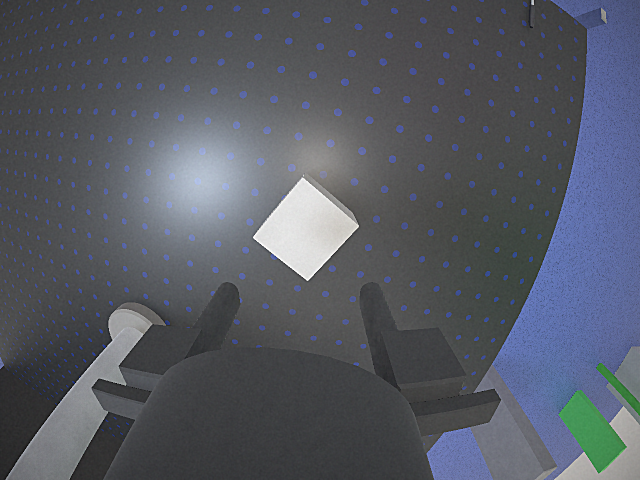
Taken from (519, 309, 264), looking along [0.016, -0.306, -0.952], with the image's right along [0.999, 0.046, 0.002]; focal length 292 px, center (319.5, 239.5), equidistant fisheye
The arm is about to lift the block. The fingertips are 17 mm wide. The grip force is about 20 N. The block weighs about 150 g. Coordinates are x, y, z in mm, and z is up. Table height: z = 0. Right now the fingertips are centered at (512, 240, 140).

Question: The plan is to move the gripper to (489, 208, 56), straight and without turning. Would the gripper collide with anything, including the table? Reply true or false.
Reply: false

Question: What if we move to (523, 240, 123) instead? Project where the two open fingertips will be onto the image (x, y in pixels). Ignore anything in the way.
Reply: (266, 283) and (375, 282)

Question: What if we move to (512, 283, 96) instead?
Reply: (255, 195) and (356, 194)

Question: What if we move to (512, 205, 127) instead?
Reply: (249, 337) and (350, 338)

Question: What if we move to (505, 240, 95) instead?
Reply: (245, 262) and (338, 262)

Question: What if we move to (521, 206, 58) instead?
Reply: (278, 284) and (352, 284)

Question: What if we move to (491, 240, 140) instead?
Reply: (200, 293) and (315, 296)

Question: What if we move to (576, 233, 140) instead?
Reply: (366, 314) and (470, 307)

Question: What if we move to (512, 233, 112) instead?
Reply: (250, 284) and (350, 284)
